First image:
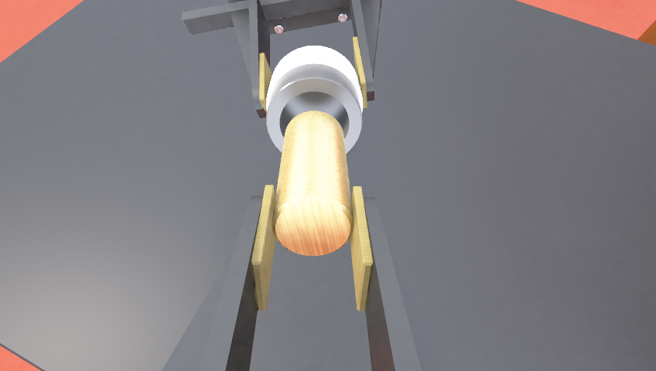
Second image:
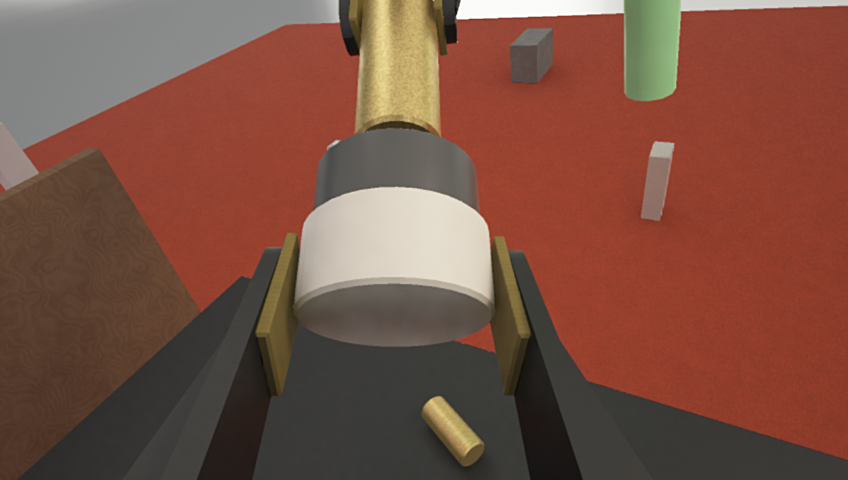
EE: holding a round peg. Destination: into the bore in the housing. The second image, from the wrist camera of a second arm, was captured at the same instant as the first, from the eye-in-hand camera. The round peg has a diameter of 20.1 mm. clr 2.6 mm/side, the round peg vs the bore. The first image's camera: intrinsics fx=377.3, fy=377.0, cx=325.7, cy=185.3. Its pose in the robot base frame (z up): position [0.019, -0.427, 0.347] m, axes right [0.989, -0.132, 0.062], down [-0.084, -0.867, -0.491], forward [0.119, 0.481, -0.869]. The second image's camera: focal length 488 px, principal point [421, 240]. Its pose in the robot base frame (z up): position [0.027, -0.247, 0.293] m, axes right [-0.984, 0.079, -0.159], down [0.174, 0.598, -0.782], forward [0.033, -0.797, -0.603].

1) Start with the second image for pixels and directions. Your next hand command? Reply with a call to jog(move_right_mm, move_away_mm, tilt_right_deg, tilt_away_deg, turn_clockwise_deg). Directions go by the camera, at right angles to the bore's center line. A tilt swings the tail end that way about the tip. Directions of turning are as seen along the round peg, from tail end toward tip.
jog(0.0, 0.0, 0, 0, 0)
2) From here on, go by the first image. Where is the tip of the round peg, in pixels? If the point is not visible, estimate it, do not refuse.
[314, 136]
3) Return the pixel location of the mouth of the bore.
[314, 124]
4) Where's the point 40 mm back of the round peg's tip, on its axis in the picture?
[313, 211]
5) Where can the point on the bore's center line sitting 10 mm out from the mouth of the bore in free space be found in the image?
[314, 138]
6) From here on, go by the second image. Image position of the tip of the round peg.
[397, 147]
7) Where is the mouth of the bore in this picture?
[397, 180]
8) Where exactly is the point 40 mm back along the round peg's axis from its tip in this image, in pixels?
[399, 29]
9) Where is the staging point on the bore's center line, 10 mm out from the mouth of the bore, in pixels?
[397, 144]
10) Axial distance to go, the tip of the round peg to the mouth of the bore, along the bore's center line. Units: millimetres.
9.0 mm
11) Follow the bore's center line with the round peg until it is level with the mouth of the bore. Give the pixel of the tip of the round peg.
[397, 180]
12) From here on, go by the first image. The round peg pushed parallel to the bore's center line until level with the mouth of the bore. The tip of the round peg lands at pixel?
[314, 124]
